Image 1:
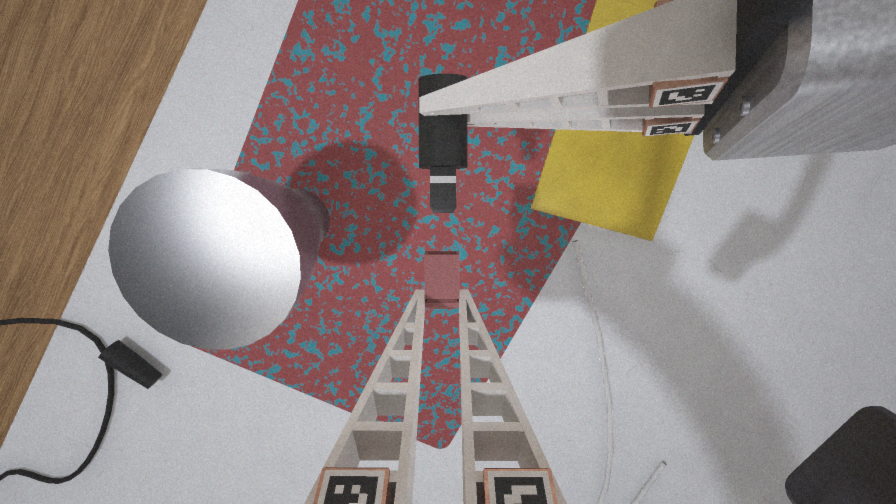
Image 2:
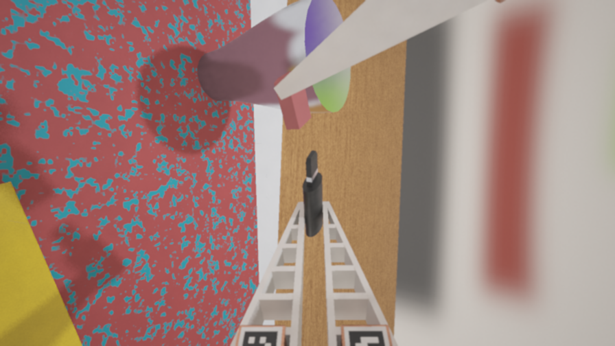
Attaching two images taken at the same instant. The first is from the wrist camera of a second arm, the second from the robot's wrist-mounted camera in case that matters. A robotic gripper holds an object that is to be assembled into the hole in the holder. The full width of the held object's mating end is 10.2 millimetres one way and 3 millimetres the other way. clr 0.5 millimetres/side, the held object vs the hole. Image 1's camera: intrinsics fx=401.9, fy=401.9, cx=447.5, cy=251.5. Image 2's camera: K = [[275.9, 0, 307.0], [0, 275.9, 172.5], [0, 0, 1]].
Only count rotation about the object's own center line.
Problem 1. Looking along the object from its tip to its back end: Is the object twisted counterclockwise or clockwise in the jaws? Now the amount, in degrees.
Clockwise, 19 degrees
